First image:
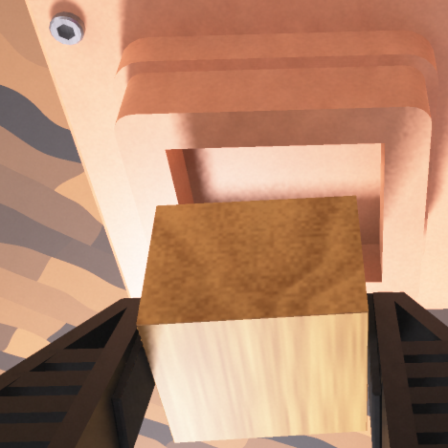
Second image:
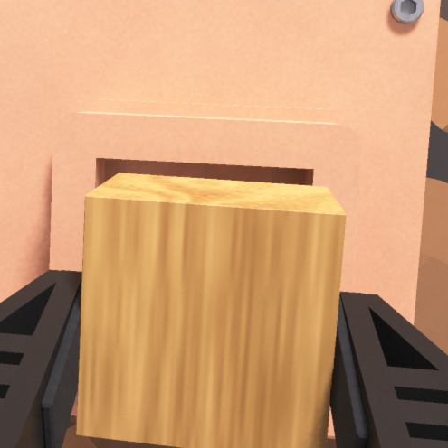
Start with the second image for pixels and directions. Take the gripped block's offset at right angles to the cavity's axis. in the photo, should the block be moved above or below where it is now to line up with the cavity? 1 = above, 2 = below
2

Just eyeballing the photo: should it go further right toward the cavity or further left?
It should go further left.

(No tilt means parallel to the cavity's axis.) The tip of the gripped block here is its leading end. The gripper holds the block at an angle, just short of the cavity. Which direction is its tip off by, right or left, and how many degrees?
Right, 2 degrees

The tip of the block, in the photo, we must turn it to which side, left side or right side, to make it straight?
left

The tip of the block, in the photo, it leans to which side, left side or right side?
right
